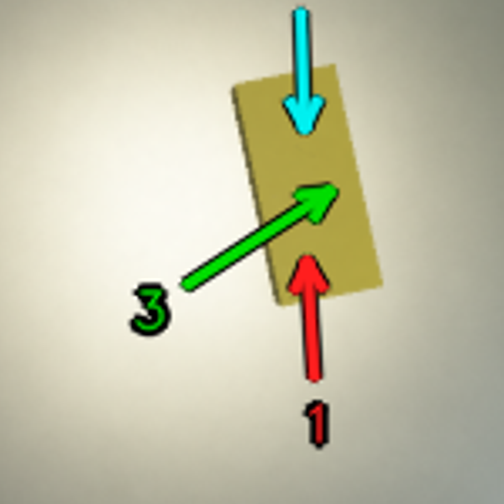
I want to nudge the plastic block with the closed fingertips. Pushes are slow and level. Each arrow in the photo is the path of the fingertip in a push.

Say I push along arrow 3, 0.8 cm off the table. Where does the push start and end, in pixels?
From (187, 284) to (329, 191)

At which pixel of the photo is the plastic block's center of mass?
(304, 185)

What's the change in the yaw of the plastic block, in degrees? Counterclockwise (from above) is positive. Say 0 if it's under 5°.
26
